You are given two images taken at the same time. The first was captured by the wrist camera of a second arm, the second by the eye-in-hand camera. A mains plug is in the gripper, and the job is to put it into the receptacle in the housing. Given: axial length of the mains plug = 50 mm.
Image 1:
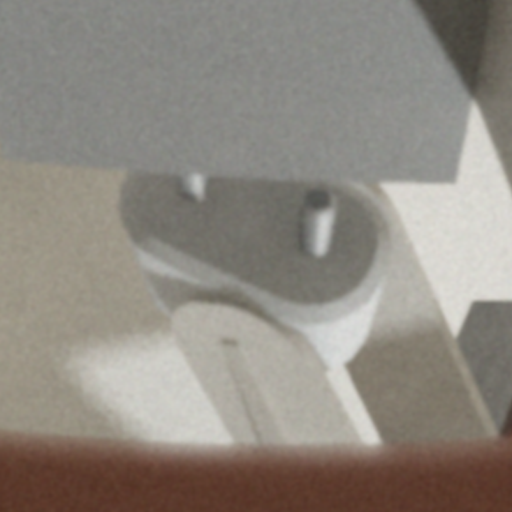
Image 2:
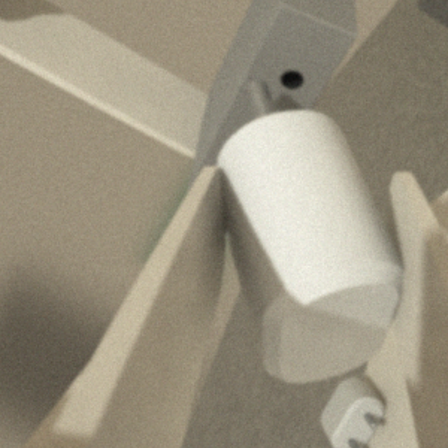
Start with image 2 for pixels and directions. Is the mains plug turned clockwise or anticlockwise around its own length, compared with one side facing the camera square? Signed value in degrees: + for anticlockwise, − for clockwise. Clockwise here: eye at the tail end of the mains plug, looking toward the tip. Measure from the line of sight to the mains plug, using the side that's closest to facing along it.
-12

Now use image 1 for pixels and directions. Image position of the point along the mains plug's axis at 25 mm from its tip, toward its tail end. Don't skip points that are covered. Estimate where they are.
[254, 240]

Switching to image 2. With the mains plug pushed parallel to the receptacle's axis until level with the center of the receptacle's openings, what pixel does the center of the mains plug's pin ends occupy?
[258, 108]

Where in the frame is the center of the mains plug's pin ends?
[256, 120]

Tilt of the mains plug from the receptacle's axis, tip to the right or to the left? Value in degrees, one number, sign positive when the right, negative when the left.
-19

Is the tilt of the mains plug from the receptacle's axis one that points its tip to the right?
No

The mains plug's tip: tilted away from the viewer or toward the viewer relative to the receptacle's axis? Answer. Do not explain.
Toward

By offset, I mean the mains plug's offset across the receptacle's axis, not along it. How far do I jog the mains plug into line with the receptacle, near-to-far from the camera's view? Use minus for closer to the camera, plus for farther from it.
+0.7 mm

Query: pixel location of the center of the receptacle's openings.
[273, 112]

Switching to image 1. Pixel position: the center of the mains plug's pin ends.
[250, 169]

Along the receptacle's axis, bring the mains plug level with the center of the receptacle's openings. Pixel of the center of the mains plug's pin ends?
[251, 147]

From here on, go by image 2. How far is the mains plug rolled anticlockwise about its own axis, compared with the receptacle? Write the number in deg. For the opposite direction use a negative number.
24

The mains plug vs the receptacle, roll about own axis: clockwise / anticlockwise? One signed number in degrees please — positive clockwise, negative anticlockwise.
-24

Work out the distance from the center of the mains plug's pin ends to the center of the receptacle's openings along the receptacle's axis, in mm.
4.0

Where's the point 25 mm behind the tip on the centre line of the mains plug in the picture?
[291, 217]

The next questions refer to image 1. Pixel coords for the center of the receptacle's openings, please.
[255, 129]

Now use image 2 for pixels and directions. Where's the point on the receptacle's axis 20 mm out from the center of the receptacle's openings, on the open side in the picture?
[267, 179]

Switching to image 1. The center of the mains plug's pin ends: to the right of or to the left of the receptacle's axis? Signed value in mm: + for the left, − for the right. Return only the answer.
0.4

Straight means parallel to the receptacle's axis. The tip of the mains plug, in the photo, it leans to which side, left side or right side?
left

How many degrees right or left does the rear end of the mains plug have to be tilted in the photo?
2° left.
